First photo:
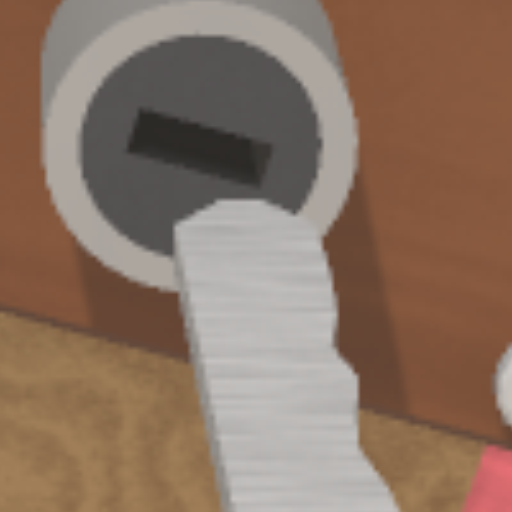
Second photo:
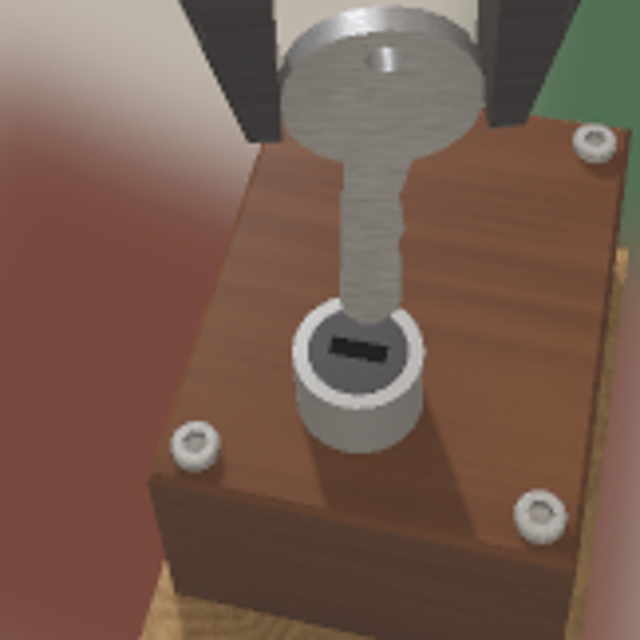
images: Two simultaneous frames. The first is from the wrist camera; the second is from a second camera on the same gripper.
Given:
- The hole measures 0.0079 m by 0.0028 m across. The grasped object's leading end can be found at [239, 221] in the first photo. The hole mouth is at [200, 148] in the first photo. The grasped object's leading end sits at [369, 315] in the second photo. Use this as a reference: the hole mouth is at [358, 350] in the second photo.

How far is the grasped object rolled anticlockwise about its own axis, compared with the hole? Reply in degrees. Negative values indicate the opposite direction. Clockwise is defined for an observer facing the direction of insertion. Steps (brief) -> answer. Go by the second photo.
Across its tip, its midline runs from [360, 315] to [378, 314]
Matched to the hole, that would run from [360, 313] to [378, 316]
So it's rolled about 16° anticlockwise
Final answer: +16
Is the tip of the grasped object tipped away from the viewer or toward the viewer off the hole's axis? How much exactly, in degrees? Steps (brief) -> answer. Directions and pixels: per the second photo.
If it were straight, the grasped object would be seen about 34° from end-on
It's seen about 32° from end-on
Its back end leans 34 - 32 = 2° toward the viewer, so its tip points away from the viewer
Final answer: Away, 2°
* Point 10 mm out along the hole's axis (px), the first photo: [210, 220]
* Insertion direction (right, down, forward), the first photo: [0.00, -0.27, 0.96]
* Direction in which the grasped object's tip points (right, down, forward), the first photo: [-0.04, -0.30, 0.95]
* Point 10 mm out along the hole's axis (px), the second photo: [356, 307]
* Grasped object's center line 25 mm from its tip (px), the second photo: [375, 198]
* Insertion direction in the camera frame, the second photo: [0.05, 0.69, 0.72]
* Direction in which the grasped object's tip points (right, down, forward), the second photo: [0.01, 0.68, 0.74]
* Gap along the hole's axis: 8.9 mm
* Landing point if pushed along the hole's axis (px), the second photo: [370, 352]
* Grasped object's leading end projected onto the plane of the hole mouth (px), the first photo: [228, 157]
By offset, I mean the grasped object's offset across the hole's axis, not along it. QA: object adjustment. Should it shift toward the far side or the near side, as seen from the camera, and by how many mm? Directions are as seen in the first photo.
Near side, 0.8 mm
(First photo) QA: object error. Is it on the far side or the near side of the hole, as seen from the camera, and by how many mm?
Far side, 0.8 mm
